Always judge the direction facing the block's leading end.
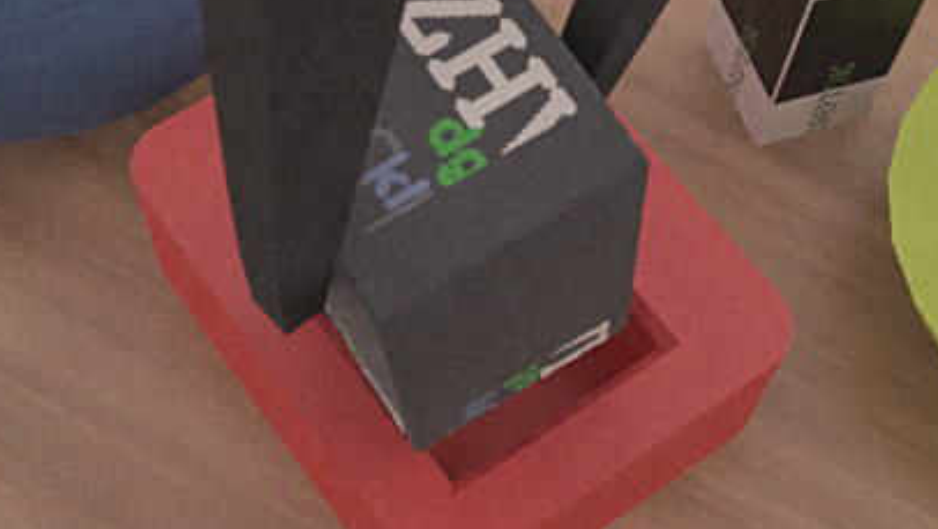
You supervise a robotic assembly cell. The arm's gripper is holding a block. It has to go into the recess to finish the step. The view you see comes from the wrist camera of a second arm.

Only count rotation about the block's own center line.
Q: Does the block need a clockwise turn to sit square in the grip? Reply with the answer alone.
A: Yes
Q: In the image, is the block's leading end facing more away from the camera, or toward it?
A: Away
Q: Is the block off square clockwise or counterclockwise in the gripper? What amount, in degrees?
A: 12 deg counterclockwise
